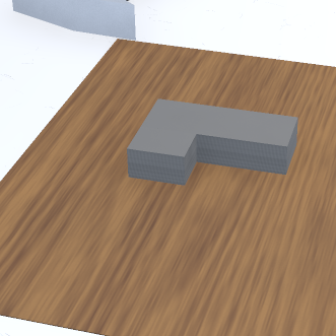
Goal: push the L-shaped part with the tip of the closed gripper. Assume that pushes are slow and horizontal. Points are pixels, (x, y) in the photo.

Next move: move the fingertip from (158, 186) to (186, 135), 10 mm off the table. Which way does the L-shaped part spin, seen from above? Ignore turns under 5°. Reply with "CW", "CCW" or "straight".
CW
